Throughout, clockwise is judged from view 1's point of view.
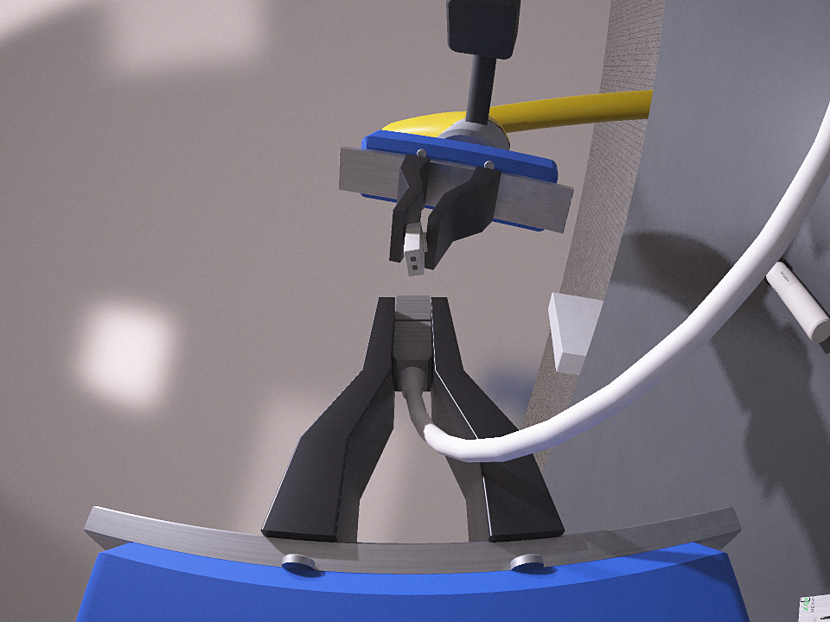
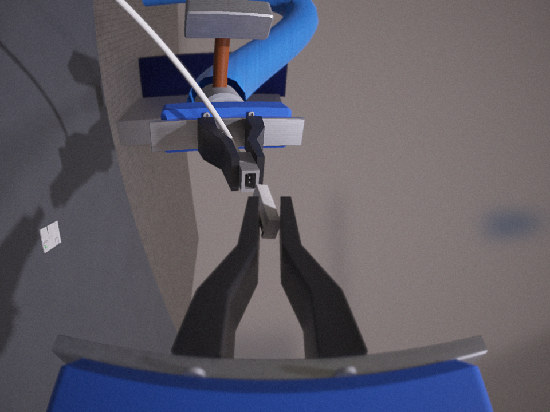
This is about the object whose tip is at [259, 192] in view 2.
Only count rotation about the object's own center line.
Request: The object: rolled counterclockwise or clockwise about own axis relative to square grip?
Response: Counterclockwise
